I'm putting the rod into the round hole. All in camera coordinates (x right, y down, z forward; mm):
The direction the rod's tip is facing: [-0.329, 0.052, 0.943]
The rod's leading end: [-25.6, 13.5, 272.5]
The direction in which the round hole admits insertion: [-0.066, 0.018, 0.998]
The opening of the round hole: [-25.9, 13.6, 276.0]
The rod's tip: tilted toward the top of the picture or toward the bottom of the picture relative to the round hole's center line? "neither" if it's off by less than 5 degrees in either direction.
neither
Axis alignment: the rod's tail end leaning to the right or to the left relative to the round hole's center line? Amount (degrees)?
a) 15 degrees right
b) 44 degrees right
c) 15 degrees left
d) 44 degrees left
a
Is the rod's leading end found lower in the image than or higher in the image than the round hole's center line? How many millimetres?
higher, 0.1 mm
